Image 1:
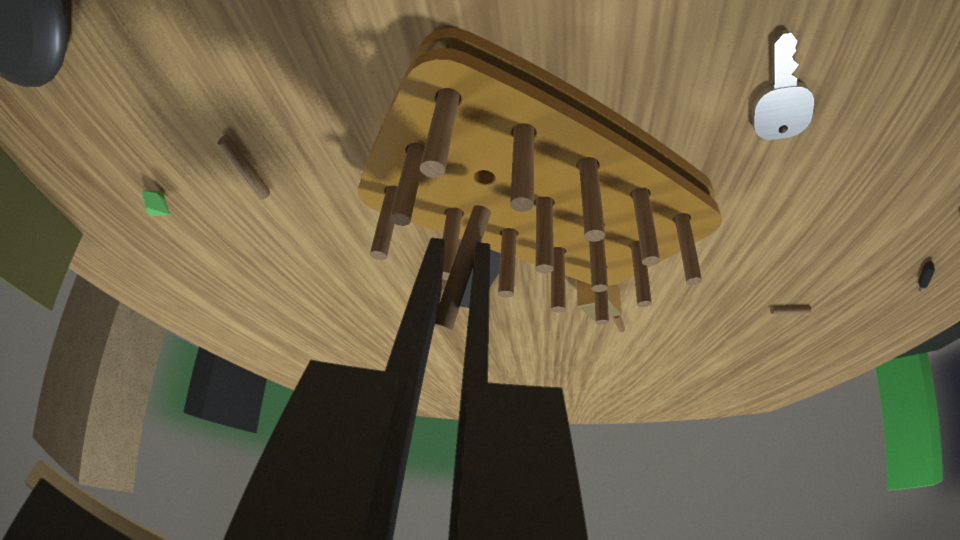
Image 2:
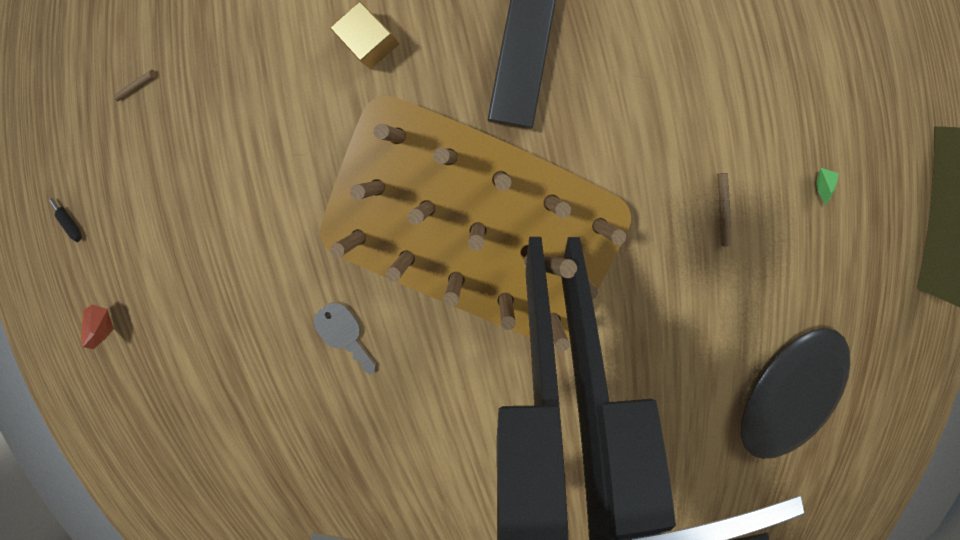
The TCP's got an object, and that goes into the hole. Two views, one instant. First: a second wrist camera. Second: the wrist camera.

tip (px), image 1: (482, 210)
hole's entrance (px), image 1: (484, 177)
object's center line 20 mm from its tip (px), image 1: (461, 270)
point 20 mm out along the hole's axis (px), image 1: (479, 229)
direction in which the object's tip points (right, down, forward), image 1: [0.29, -0.91, 0.31]
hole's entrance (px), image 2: (528, 252)
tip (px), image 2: (531, 260)
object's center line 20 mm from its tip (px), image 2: (548, 264)
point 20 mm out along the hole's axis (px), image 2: (533, 264)
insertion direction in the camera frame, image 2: [0.00, -0.26, 0.97]
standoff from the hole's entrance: 13 mm
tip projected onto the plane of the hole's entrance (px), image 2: (527, 253)
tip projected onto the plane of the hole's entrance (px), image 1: (485, 177)
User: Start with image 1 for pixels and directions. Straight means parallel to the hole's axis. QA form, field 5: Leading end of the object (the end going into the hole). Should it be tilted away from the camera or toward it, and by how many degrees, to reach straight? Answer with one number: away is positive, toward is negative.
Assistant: 10°
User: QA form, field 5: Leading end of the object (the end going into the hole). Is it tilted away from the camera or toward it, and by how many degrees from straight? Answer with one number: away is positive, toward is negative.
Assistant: -10°
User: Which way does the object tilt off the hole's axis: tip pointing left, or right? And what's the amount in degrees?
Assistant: right, 12°
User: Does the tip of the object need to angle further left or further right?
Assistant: Further left
